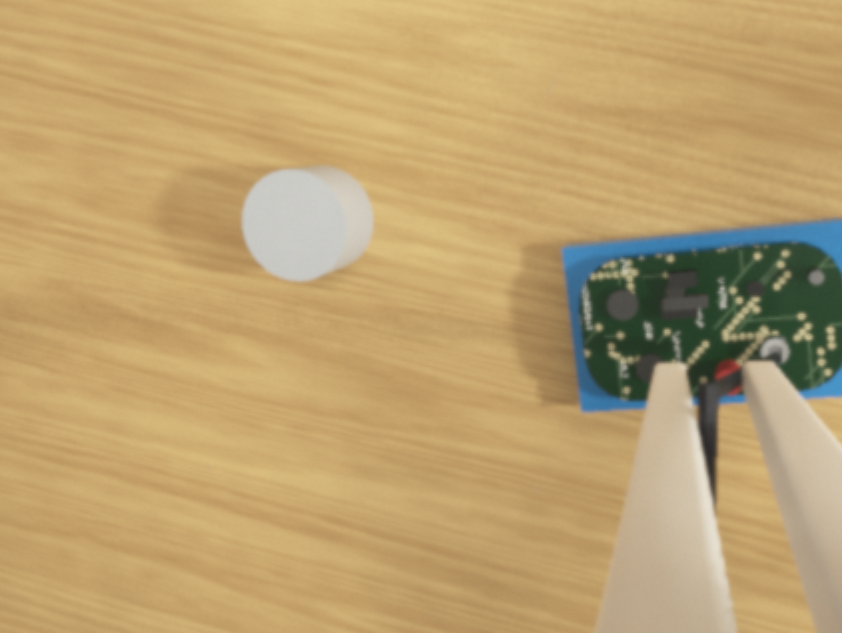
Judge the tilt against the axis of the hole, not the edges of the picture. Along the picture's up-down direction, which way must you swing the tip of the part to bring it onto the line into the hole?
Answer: Upward
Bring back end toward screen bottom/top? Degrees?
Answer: Toward screen bottom, 10°
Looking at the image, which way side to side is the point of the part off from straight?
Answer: Right
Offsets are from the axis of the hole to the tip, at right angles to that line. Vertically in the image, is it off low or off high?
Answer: High
